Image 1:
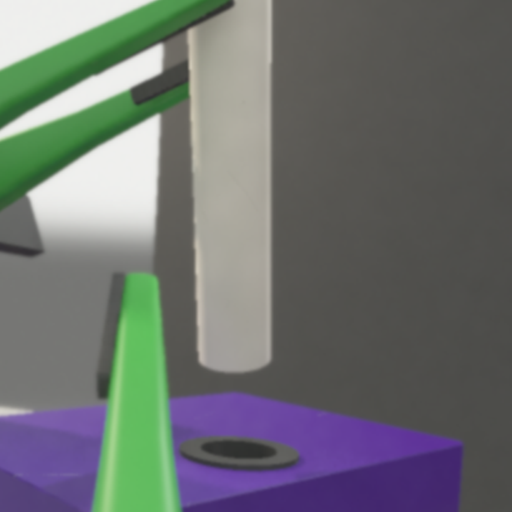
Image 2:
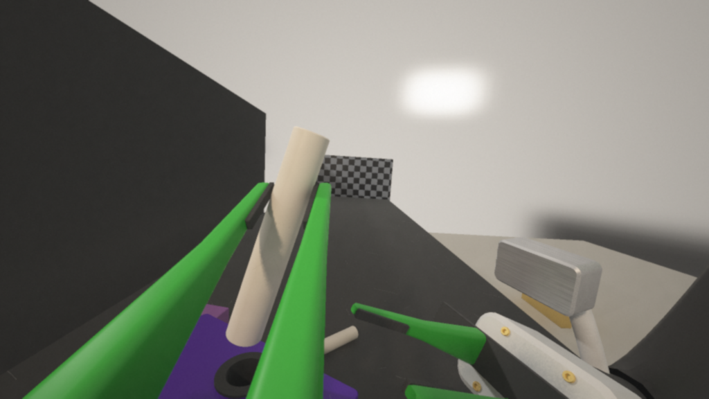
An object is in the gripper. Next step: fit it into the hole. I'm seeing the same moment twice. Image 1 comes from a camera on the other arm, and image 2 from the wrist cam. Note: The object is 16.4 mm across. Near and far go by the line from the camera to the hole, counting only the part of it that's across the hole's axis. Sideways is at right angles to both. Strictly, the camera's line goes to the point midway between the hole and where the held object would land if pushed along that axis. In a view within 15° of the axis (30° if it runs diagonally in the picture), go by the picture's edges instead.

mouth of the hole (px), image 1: (238, 449)
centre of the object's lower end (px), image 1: (234, 358)
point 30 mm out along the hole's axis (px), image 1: (245, 321)
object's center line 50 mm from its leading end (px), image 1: (231, 139)
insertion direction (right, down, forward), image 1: [-0.04, 1.00, 0.06]
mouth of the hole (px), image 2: (245, 371)
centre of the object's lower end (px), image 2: (244, 334)
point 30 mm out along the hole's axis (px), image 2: (246, 314)
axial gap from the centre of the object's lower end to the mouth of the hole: 21 mm
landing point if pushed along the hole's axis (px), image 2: (243, 374)
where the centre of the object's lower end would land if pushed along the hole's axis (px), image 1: (230, 447)
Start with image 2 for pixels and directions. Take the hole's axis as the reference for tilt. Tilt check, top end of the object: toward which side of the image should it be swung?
Left
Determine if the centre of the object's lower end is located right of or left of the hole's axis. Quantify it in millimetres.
left, 1 mm
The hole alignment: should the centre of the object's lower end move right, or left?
right
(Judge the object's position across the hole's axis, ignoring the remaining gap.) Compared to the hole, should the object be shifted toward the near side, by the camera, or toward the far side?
Toward the far side, 2 mm.
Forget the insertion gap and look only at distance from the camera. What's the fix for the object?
Move it away from the camera.
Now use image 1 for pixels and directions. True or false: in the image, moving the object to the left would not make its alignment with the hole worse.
False
